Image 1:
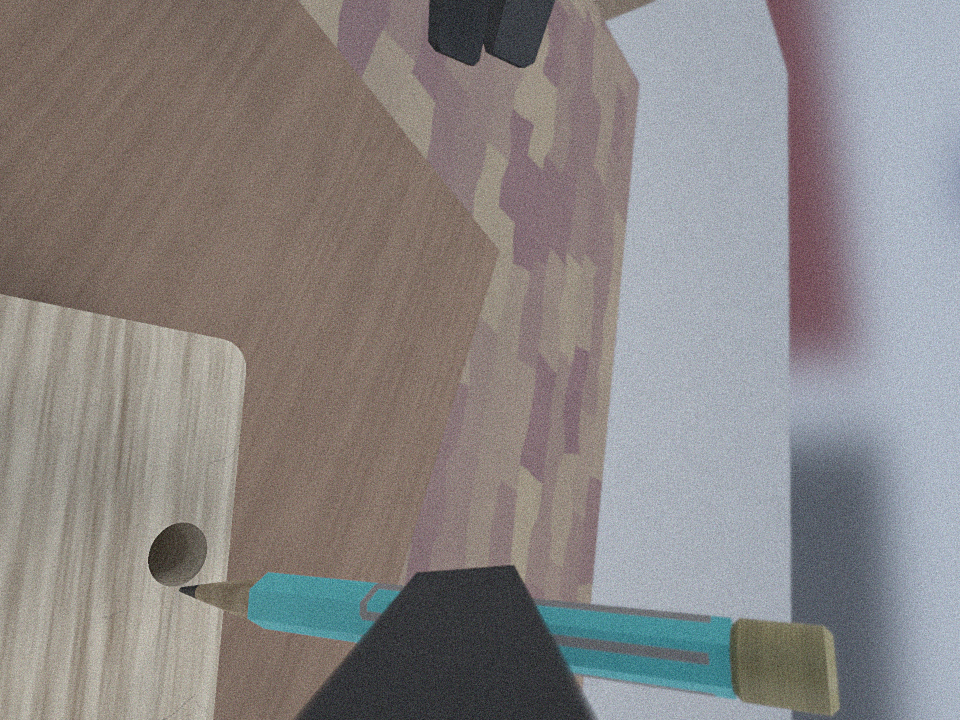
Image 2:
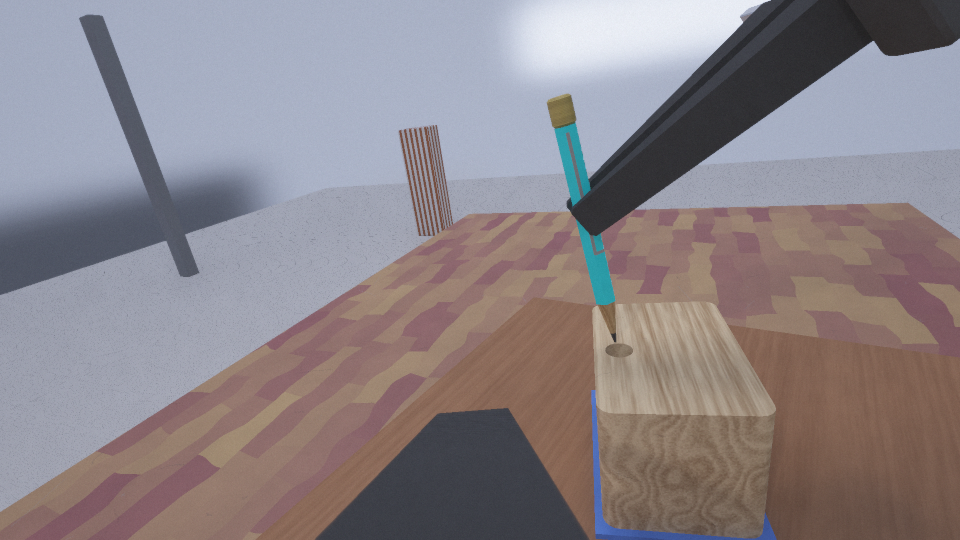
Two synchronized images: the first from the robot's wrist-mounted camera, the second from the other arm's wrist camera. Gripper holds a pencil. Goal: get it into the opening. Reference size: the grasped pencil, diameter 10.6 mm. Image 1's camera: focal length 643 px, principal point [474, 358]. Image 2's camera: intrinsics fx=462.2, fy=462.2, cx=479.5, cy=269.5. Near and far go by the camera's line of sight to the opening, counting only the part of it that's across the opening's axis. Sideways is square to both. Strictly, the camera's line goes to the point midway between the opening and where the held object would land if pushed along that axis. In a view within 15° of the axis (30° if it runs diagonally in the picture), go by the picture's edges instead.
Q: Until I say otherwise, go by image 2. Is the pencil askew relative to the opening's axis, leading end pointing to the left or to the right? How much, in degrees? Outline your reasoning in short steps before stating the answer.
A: Leading end at [615, 342]
50 mm back along its center line: [594, 253]
If it were straight, that would be at [611, 249]
The difference has a component of 17.2 px to the left
At about 2.19 px/mm, that's 17.2 / 2.19 = 7.9 mm
Its rear end leans asin(7.9 / 50) = 9° that way, so its leading end points to the right
Answer: 9° right
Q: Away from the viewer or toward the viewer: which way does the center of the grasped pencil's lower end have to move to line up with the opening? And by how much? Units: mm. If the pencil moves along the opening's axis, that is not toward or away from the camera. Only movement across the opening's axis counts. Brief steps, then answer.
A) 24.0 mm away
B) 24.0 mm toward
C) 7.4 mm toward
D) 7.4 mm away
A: Image 2: leading end at [615, 342], opening at [619, 350]
Image 1: leading end at [181, 589], opening at [178, 554]
Let g be the gap along the axis, d the offset away from image 2's camera, and s the offset to the right in image 2
s ≈ -1.6 mm
In image 2 it looks 4.0 mm out along the axis: 0.85 g + 0.52 d = 4.0
In image 1 it looks 6.9 mm across the axis (down is positive): 0.98 d + 0.2 s = 6.9
Solving: g = 0.2 mm, d = 7.4 mm
Answer: C
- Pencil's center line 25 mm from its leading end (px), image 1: [268, 600]
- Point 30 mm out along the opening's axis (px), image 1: [264, 570]
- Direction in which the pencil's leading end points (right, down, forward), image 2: [0.29, 0.90, 0.33]
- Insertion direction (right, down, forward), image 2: [0.14, 0.93, 0.35]
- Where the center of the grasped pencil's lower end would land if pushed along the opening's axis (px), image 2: [615, 342]
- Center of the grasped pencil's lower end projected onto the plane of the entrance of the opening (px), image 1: [180, 589]
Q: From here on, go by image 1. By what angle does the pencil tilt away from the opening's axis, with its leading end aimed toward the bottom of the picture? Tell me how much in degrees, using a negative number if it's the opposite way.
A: 4
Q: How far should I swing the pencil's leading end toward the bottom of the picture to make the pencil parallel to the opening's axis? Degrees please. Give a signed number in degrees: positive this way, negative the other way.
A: -4
